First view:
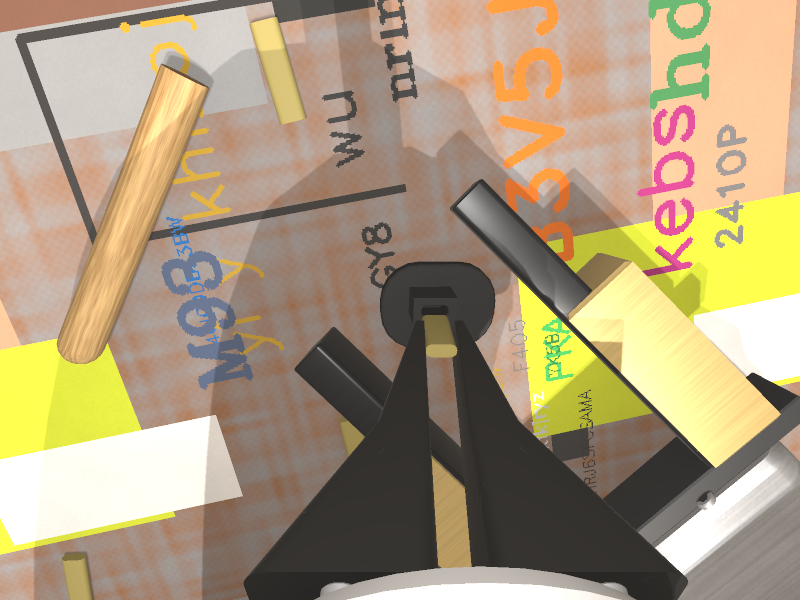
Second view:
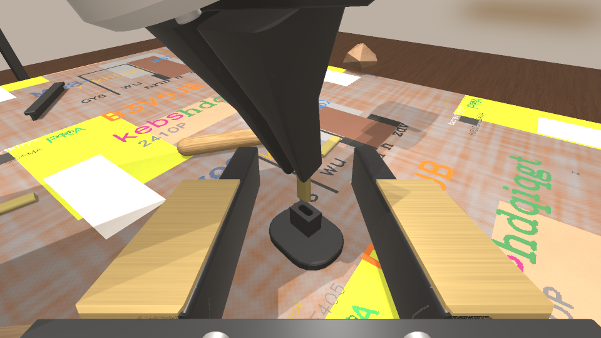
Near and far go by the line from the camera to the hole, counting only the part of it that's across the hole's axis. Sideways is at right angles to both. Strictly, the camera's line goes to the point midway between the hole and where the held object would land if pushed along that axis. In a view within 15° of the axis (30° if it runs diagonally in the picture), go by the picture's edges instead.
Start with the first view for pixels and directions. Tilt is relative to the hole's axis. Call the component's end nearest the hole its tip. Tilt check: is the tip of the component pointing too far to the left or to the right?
right
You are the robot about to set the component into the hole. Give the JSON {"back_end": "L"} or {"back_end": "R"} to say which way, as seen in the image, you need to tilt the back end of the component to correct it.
{"back_end": "R"}
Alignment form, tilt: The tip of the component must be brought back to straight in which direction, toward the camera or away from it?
The tip must be brought back 7° toward the camera.
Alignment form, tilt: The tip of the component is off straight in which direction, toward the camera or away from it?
The tip is off straight by 7° away from the camera.
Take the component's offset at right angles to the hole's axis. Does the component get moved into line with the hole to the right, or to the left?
right
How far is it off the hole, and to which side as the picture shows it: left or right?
1.1 mm to the left
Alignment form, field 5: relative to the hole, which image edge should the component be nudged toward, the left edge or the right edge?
Right edge
